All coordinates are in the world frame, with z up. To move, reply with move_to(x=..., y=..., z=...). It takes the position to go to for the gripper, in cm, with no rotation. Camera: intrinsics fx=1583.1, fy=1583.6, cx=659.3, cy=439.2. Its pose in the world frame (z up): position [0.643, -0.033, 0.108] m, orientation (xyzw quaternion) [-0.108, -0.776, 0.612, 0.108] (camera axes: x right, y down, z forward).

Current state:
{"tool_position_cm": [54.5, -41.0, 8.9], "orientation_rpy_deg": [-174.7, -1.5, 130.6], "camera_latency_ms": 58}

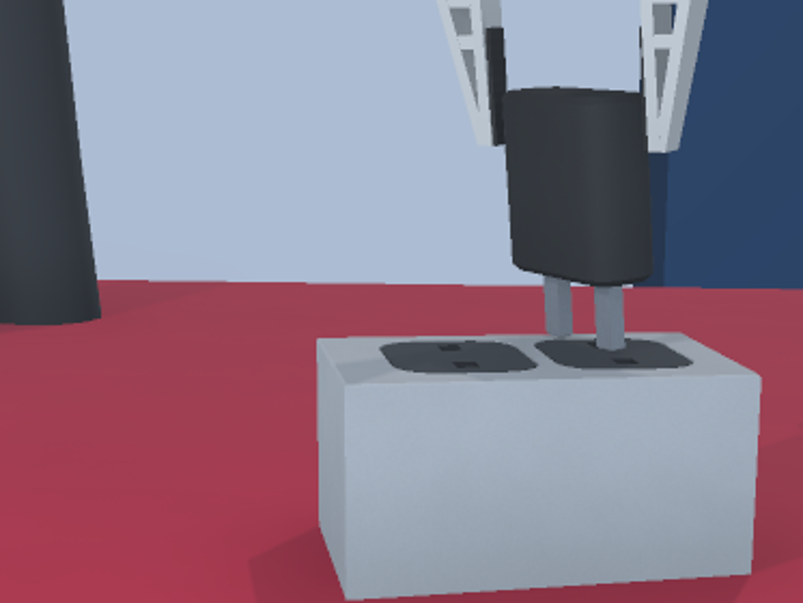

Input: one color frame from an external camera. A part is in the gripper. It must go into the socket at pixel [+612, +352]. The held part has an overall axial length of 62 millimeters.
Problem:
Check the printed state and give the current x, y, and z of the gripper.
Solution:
[54.5, -41.0, 8.9]
